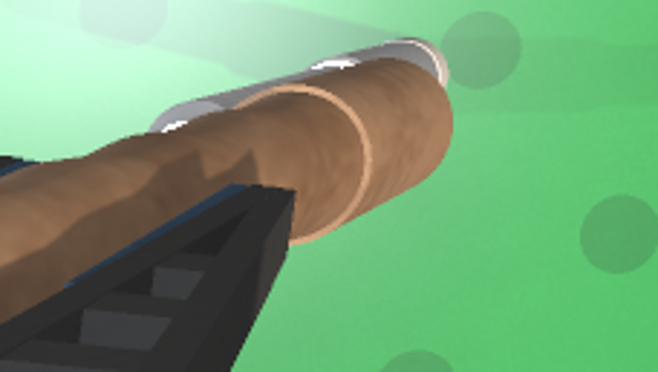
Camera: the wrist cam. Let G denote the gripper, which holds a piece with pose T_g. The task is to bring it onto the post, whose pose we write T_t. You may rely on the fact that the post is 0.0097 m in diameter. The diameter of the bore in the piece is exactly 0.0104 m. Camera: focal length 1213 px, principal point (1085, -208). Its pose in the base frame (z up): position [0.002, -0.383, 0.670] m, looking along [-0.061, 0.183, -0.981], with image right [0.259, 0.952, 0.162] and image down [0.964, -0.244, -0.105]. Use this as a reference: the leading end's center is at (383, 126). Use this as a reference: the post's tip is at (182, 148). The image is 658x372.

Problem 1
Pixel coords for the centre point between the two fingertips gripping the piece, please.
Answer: (134, 205)
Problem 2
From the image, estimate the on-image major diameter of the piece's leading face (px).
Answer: 146 px
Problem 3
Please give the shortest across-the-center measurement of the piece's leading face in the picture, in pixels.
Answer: 134 px
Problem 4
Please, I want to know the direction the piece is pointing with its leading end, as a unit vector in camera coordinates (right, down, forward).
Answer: [-0.10, 0.08, 0.99]
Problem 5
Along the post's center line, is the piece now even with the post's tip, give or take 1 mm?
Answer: Yes
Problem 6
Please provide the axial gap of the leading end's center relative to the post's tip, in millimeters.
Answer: 1 mm
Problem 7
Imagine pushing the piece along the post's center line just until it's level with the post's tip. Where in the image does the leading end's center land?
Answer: (385, 125)
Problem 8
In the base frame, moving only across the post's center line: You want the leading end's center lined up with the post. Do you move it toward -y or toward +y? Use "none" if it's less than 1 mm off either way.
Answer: -y
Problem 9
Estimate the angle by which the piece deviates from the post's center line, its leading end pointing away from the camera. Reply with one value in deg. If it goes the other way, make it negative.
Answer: -3.6
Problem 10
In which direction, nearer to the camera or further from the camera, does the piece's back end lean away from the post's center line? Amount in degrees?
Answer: Further, 3.6°
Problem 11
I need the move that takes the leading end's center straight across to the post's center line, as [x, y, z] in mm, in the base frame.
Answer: [-3.4, -19.9, 0.0]
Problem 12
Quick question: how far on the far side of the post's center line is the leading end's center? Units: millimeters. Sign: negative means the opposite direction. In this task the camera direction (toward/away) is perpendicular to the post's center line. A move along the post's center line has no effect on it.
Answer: -20
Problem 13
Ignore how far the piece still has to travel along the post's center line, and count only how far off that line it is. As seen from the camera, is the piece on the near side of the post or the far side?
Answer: near
